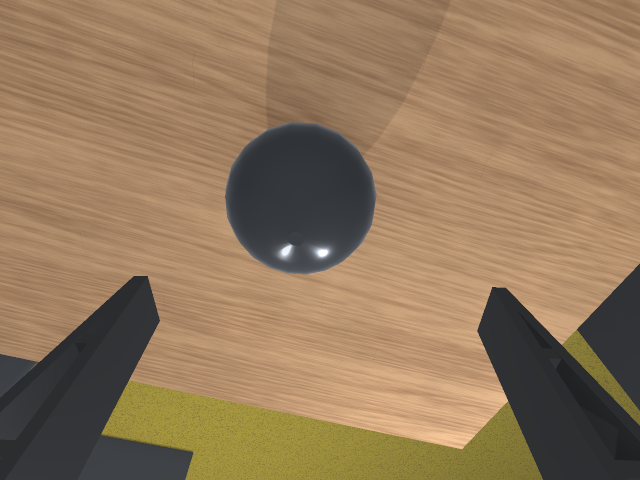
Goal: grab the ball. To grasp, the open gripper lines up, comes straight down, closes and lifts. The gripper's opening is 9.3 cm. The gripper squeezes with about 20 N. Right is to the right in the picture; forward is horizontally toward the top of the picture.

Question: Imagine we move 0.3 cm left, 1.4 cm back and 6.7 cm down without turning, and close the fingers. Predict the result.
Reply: It's held firmly, and lifts cleanly.
